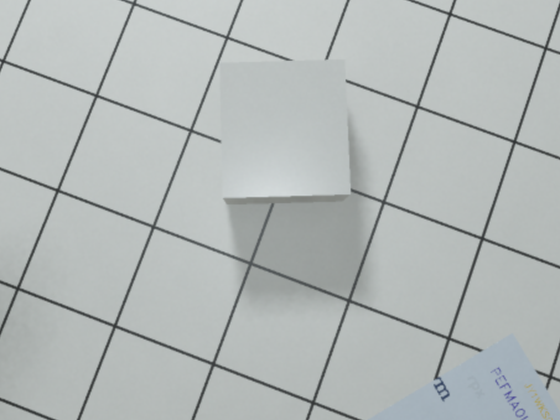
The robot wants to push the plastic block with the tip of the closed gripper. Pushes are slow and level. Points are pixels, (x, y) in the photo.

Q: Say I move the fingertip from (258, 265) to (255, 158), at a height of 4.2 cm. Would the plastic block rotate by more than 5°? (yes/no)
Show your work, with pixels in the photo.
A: In the photo, it goes mostly up.
The center of mass is at (283, 134). Projected to the push's height, it's at (284, 130).
The push's line passes left of the center of mass.
Pushing up, left of the center of mass, turns it clockwise.
Answer: yes
